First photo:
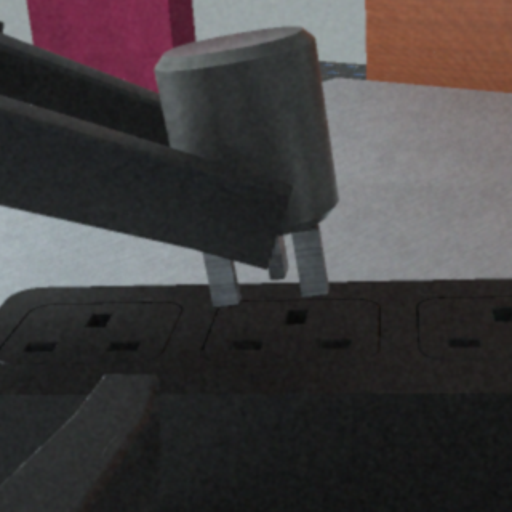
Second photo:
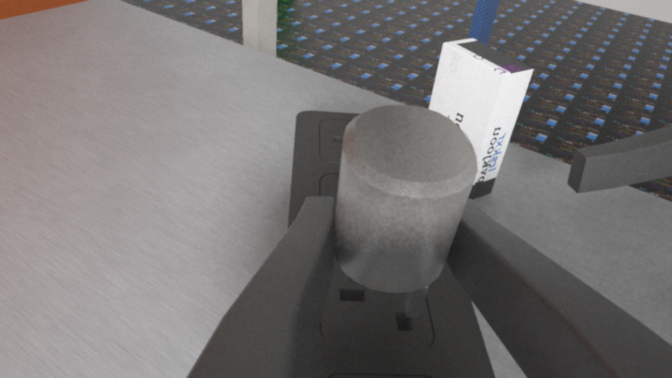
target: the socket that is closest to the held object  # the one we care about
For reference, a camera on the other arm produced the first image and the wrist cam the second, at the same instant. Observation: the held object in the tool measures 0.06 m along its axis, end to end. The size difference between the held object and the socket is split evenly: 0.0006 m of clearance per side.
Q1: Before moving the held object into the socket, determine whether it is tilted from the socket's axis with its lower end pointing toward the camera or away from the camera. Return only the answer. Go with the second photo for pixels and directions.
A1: away
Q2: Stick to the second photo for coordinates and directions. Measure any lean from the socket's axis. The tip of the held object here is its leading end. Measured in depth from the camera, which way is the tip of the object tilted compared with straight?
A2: Away from the camera
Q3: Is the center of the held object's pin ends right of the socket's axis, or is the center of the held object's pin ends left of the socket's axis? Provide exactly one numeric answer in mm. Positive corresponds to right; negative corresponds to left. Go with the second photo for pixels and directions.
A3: 1
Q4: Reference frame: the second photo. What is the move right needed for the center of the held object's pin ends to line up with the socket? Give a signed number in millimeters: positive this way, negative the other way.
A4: -1
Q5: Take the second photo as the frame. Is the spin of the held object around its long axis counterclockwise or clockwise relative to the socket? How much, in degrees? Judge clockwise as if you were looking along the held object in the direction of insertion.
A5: clockwise, 1 degree
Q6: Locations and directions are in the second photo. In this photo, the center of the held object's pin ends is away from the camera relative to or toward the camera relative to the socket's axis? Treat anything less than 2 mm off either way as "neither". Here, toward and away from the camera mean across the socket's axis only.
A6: toward
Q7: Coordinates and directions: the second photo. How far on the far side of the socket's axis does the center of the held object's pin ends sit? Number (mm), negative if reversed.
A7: -4
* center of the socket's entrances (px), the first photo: (293, 328)
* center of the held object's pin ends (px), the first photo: (276, 285)
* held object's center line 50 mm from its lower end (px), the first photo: (240, 84)
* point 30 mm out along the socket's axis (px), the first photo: (287, 216)
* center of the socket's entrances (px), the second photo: (373, 295)
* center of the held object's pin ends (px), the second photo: (379, 280)
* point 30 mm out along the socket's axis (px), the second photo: (386, 233)
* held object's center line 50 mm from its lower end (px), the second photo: (404, 169)
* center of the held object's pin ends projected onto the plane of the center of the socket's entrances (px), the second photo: (375, 304)
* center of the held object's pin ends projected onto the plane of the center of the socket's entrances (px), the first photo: (278, 329)
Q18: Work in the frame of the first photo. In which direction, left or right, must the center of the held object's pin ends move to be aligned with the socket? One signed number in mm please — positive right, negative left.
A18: 4
